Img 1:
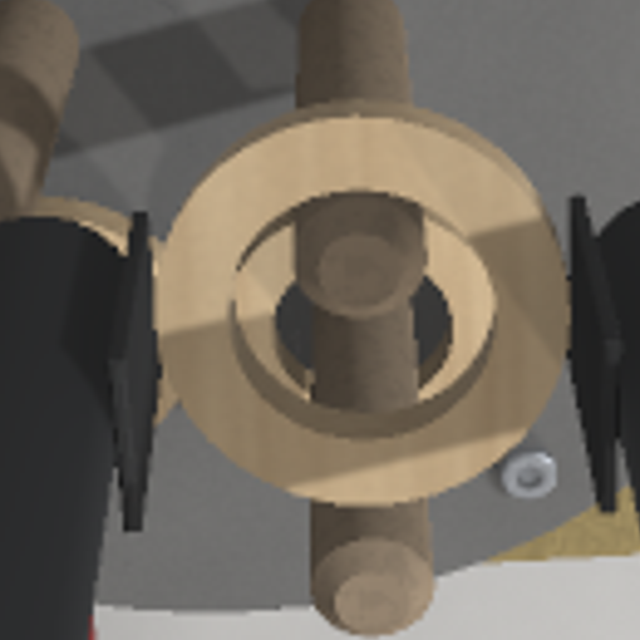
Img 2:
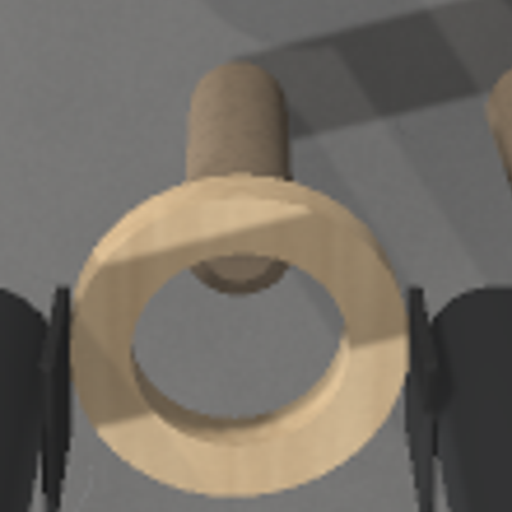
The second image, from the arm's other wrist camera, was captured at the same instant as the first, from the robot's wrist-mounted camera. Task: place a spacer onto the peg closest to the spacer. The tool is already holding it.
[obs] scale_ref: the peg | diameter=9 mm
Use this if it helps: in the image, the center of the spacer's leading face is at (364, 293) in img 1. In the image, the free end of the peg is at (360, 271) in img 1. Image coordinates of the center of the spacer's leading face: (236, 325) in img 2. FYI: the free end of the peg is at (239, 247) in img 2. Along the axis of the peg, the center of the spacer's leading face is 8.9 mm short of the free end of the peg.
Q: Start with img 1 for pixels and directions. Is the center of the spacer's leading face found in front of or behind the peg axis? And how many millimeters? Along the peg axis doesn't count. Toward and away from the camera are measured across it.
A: 3.2 mm in front
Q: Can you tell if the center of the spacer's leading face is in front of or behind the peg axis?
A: in front
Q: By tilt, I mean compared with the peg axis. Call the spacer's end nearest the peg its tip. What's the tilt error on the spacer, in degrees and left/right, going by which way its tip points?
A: 4° right
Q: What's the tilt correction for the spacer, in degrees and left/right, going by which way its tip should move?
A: 4° left
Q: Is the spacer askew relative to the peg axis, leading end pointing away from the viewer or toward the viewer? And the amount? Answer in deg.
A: 9 deg away
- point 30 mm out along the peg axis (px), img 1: (370, 538)
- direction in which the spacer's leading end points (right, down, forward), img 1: [0.06, -0.19, 0.98]
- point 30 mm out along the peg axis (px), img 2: (239, 384)
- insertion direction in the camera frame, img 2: [0.00, -0.35, 0.94]
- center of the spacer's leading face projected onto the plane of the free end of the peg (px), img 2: (236, 287)
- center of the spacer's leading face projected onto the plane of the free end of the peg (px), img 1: (361, 227)
